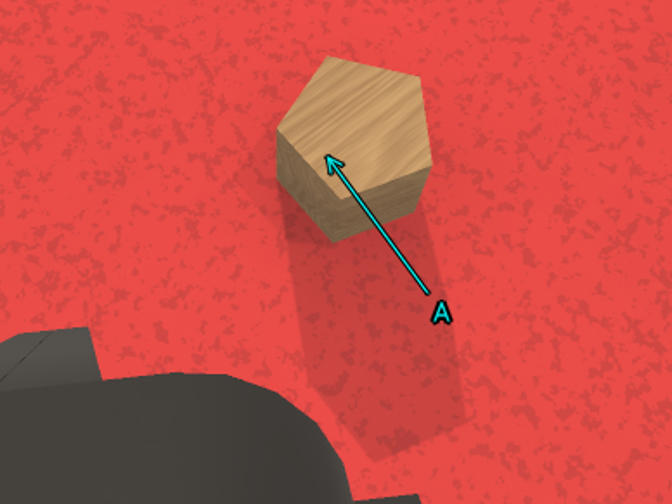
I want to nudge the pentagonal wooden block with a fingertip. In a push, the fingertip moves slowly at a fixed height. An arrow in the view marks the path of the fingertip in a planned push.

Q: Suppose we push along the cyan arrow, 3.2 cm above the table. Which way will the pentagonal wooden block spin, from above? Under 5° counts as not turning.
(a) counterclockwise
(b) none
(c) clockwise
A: c
